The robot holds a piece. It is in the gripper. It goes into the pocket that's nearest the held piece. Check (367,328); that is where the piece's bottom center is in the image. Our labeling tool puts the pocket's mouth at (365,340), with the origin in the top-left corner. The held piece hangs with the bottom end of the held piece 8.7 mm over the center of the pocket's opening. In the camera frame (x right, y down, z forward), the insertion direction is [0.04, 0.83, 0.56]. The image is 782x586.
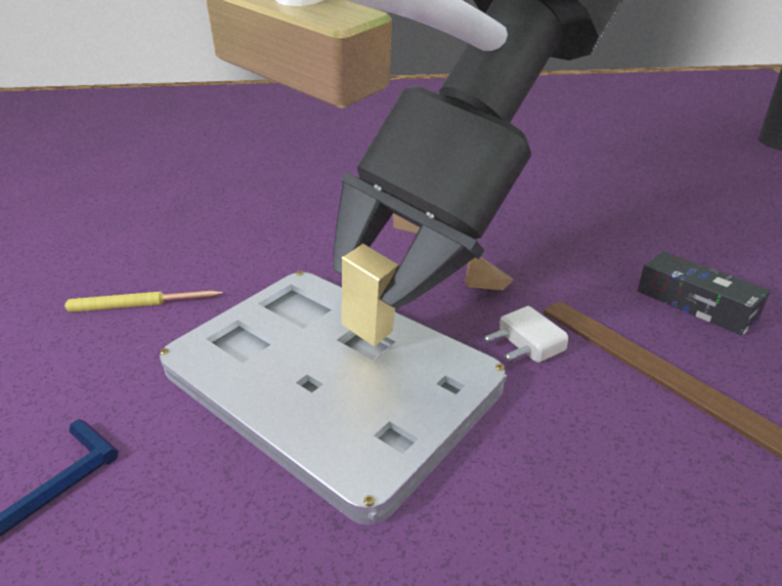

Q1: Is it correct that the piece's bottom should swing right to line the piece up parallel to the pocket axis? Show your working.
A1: Bottom at (367,328)
30 mm back along its center line: (369,289)
If it were straight, that would be at (363,284)
The difference has a component of 5.1 px right
At about 1.87 px/mm, that's 5.1 / 1.87 = 2.7 mm
Its top leans asin(2.7 / 30) = 5° that way, so its bottom points left
=> yes
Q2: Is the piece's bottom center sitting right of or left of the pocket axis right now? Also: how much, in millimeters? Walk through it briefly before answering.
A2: Bottom at (367,328), pocket at (365,340)
Gap along the axis ≈ 8.7 mm
Pushed straight in, it lands at (368,339)
Its miss has a component of 2.4 px right
Scale that way ≈ 1.74 px/mm
Offset = 2.4 / 1.74 = 1.4 mm
=> right, 1.4 mm
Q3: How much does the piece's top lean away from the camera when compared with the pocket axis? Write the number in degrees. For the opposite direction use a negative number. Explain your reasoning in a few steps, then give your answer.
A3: If it were straight, the piece would be seen about 52° from end-on
It's seen about 43° from end-on
Its top leans 52 - 43 = 9° closer to the camera, so its bottom points farther from the camera
=> -9
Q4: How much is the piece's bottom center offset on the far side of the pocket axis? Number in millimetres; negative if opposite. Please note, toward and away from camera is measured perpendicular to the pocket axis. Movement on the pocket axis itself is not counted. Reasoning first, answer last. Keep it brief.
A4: Bottom at (367,328), pocket at (365,340)
Gap along the axis ≈ 8.7 mm
Pushed straight in, it lands at (368,339)
Its miss has a component of 0.7 px farther from the camera
Scale that way ≈ 1.09 px/mm
Offset = 0.7 / 1.09 = 0.6 mm
=> 0.6
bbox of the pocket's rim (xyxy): [339, 325, 392, 357]
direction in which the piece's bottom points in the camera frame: [-0.06, 0.73, 0.68]
